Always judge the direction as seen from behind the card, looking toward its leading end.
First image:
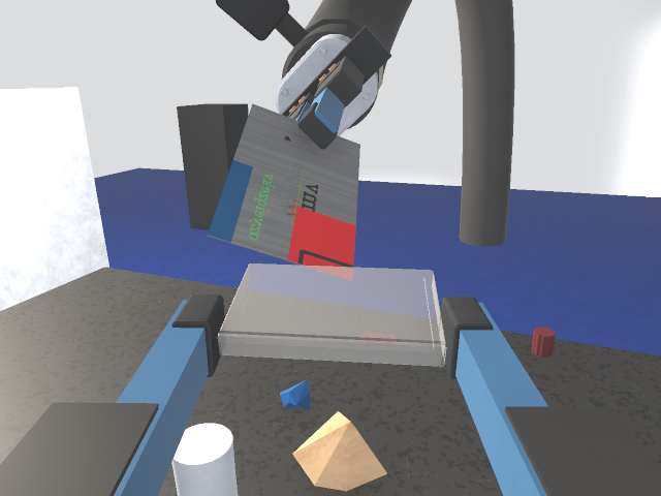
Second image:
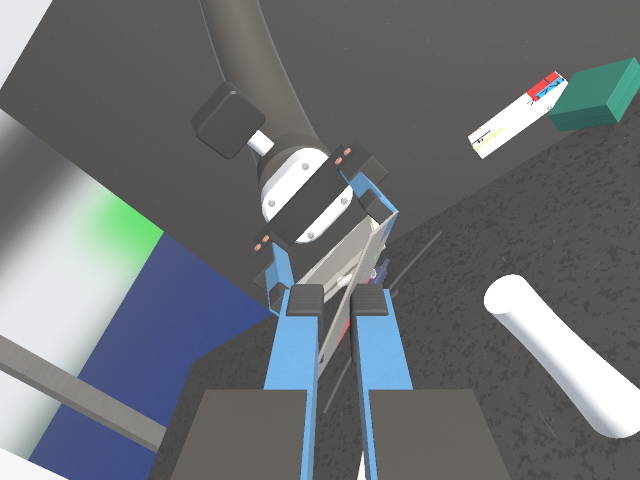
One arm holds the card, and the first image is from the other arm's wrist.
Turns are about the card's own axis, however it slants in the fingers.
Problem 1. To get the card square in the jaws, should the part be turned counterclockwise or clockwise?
Counterclockwise
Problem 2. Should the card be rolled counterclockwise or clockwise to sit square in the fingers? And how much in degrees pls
Counterclockwise, 23°
